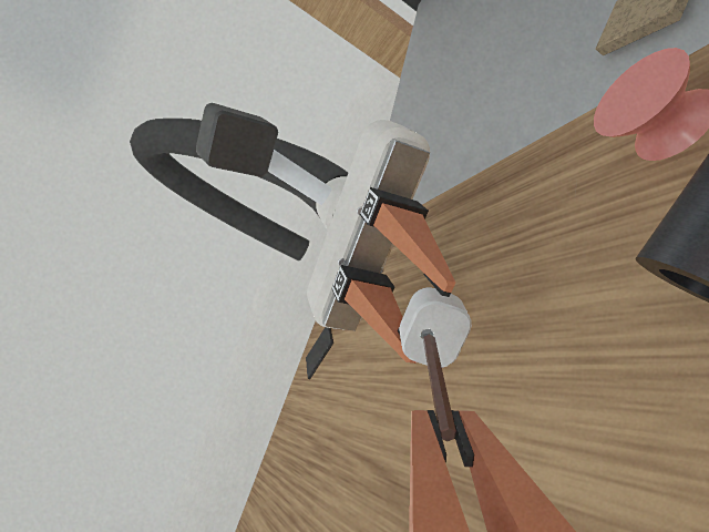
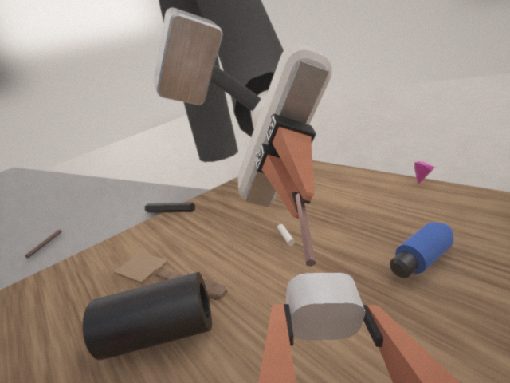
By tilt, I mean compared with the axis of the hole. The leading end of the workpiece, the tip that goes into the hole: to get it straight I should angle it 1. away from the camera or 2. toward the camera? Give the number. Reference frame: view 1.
1

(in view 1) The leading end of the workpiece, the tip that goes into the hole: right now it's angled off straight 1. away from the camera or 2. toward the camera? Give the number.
2

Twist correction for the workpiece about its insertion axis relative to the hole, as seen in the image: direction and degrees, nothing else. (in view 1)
clockwise 18°

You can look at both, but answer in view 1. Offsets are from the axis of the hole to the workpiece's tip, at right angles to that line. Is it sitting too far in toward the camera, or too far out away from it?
Too far in toward the camera

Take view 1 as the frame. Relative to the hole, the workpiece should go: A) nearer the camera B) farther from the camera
B

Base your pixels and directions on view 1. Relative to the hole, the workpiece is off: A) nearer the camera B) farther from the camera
A

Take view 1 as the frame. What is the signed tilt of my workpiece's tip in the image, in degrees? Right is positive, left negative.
2°

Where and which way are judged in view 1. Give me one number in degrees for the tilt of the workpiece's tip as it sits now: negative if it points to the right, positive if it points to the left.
-2°

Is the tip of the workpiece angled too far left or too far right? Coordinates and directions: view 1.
Too far right
